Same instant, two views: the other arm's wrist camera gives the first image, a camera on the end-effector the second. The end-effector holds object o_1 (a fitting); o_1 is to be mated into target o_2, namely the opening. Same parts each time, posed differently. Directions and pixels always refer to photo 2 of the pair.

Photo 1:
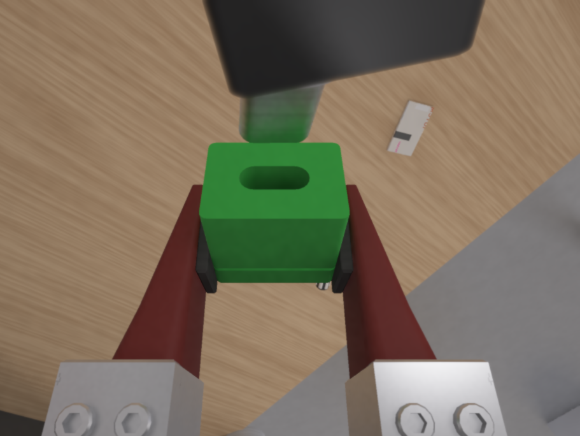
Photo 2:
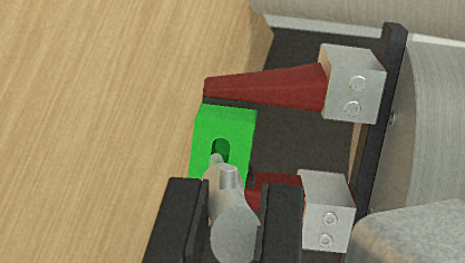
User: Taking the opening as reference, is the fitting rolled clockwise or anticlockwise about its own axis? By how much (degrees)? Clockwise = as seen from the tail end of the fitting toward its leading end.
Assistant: Anticlockwise, 6°
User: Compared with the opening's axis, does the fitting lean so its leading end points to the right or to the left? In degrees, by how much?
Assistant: Left, 11°

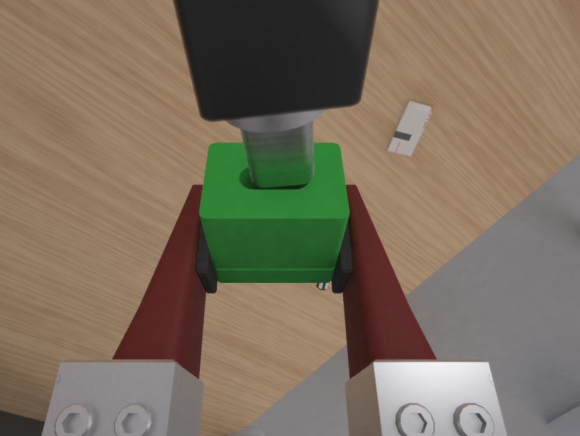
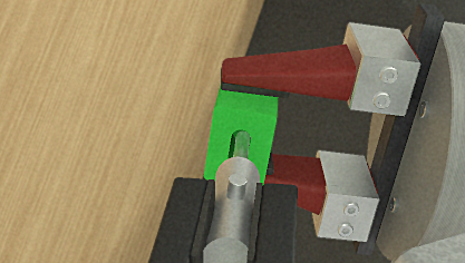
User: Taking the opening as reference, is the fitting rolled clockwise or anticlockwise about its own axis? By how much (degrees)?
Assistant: Anticlockwise, 2°
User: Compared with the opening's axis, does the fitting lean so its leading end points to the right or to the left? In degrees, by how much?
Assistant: Left, 1°
